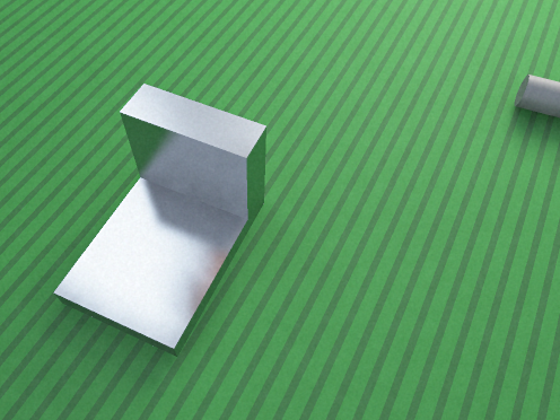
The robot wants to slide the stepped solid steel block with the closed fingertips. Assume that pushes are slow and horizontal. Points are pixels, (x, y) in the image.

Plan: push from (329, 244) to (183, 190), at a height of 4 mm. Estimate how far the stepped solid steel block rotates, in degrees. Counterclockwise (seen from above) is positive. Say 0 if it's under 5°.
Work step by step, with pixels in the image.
In the image, it goes mostly left.
The center of mass is at (181, 202). Projected to the push's height, it's at (185, 218).
The push's line passes above the center of mass.
Pushing left, above the center of mass, turns it counterclockwise.
Answer: 33
